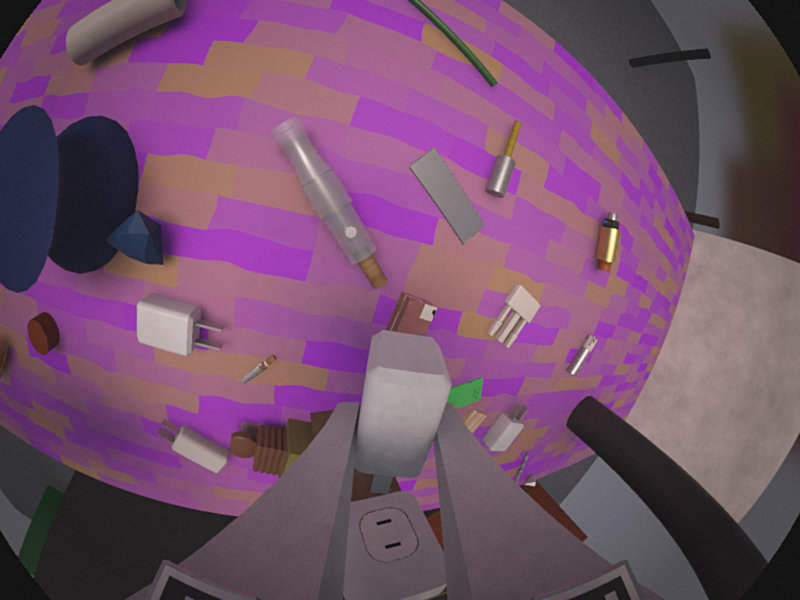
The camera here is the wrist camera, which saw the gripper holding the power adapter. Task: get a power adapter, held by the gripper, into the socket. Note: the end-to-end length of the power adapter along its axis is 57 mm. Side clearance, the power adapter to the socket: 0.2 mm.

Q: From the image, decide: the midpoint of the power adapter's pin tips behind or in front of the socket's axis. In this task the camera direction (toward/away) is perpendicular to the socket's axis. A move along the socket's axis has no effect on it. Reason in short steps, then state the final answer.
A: Tip at (379, 479), socket at (388, 533)
Gap along the axis ≈ 29.8 mm
Pushed straight in, it lands at (381, 513)
Its miss has a component of 20.0 px away from the viewer
Scale that way ≈ 1.86 px/mm
Offset = 20.0 / 1.86 = 10.8 mm
Answer: Behind
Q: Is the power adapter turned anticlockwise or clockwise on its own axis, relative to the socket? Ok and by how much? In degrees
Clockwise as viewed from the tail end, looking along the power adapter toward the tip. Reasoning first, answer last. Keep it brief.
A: Across its tip, its midline runs from (371, 478) to (388, 480)
Matched to the socket, that would run from (371, 480) to (387, 478)
So it's rolled about 18° clockwise
Answer: Clockwise, 18°
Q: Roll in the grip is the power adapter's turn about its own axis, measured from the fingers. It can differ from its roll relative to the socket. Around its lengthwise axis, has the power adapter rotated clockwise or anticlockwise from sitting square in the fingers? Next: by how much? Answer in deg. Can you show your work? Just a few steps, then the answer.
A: Across its tip, its midline runs from (371, 478) to (388, 480)
Square in the fingers, that would run from (371, 478) to (388, 480)
So it's rolled about 0°
Answer: 0°
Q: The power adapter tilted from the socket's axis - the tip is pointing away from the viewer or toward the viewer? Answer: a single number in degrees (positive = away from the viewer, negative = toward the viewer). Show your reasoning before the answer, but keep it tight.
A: If it were straight, the power adapter would be seen about 35° from end-on
It's seen about 38° from end-on
Its tail end leans 38 - 35 = 3° away from the viewer, so its tip points toward the viewer
Answer: -3
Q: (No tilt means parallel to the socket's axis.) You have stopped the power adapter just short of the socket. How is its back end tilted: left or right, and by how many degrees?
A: Right, 9°
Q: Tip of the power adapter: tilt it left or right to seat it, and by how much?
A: Right by 9°
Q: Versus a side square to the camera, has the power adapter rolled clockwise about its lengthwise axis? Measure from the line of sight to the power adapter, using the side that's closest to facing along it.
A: No
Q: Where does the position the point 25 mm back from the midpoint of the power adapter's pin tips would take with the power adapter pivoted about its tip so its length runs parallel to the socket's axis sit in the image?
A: (377, 436)
